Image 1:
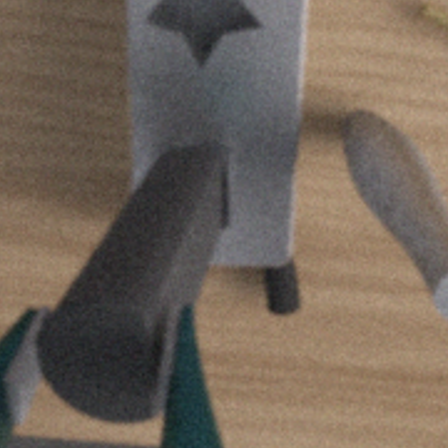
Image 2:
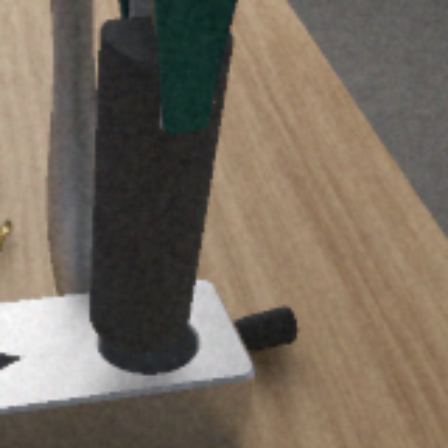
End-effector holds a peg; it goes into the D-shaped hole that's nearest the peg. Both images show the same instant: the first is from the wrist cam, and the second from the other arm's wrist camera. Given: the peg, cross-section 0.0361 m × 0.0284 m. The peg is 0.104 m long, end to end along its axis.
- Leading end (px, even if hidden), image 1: [194, 190]
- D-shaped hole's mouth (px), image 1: [201, 188]
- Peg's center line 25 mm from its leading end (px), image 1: [180, 219]
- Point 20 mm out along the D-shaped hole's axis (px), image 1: [199, 208]
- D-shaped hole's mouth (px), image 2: [148, 341]
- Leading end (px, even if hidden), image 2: [139, 318]
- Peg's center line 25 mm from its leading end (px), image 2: [144, 264]
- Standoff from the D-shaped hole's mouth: 12.6 mm
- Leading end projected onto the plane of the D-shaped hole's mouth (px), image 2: [138, 346]
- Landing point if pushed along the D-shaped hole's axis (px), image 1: [195, 178]

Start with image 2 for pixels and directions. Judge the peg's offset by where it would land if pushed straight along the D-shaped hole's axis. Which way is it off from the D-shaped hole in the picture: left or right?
Left

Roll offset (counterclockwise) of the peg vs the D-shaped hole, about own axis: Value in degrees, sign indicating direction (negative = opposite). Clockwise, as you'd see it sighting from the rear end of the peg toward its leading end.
2.1

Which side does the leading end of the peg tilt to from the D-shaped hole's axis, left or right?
Left

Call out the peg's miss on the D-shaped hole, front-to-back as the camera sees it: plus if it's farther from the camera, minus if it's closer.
-3.2 mm

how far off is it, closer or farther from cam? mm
closer, 3.2 mm

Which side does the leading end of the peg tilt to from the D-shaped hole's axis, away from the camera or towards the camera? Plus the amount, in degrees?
7.5 degrees away

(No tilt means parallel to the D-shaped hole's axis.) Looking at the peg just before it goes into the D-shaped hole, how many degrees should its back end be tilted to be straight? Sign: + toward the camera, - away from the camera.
-7.5°

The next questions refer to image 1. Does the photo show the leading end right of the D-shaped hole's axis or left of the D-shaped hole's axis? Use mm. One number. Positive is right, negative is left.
-2.7

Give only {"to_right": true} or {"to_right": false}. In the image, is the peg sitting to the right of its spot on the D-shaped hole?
{"to_right": false}

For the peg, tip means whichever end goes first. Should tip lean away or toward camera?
away

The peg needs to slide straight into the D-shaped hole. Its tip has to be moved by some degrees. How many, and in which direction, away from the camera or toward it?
2.2 degrees, away from the camera.
